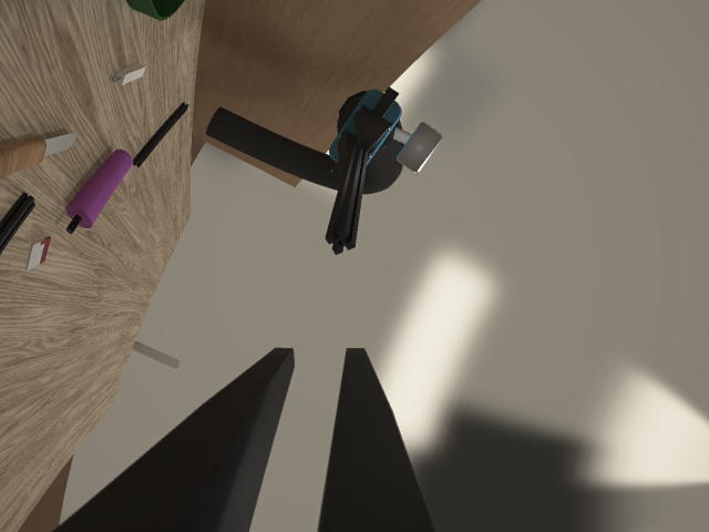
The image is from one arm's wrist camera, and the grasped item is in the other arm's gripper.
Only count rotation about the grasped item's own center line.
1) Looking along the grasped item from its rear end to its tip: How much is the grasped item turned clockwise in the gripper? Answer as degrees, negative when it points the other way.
-30
